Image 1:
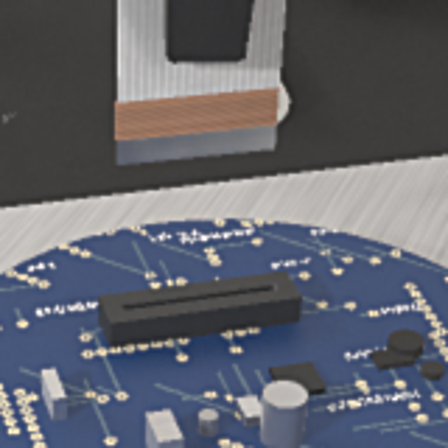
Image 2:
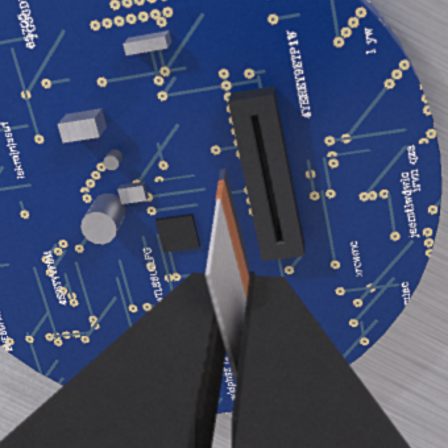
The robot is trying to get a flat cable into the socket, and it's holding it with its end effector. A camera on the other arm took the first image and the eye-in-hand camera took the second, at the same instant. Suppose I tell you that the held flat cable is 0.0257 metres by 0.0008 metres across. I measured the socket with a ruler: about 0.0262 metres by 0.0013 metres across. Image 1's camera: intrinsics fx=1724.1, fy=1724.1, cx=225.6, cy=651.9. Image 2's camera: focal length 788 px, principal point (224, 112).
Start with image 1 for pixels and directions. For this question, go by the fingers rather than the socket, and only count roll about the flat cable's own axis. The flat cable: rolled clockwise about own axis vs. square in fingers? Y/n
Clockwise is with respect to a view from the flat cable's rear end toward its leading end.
No
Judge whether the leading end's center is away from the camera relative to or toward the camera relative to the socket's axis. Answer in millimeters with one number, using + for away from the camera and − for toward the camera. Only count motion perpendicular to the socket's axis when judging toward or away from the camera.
-2
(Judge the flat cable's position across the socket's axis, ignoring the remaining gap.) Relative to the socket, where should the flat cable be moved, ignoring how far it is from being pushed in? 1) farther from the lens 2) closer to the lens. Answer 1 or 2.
1
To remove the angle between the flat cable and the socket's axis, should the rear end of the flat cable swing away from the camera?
No
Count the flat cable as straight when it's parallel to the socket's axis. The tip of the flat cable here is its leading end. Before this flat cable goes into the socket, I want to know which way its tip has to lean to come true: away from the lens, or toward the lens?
Away from the lens
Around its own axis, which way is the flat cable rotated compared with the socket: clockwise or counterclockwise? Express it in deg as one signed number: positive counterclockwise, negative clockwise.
1
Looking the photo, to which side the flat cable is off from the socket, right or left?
Left
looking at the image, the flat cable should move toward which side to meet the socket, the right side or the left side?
the right side
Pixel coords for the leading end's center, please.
(196, 155)
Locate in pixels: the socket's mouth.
(200, 296)
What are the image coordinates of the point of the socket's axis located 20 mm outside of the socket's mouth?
(205, 189)
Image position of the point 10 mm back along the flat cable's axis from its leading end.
(199, 94)
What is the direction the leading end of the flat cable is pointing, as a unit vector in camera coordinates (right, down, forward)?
[-0.05, 0.75, 0.66]
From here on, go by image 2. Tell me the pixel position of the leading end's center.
(241, 243)
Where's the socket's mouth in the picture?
(267, 181)
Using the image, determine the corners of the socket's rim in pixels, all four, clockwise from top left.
(250, 116), (257, 115), (283, 242), (276, 243)
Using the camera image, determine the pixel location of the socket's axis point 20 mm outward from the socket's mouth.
(259, 232)
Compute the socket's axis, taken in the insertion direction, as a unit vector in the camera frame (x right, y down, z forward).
[0.11, -0.34, 0.93]
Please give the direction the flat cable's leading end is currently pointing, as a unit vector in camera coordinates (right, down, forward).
[0.06, -0.35, 0.93]
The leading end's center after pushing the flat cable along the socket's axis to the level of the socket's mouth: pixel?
(255, 171)
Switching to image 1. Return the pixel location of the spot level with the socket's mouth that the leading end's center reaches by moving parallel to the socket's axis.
(190, 304)
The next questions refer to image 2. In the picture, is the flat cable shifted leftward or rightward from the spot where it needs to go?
It's shifted leftward.
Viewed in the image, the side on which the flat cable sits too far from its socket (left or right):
Left
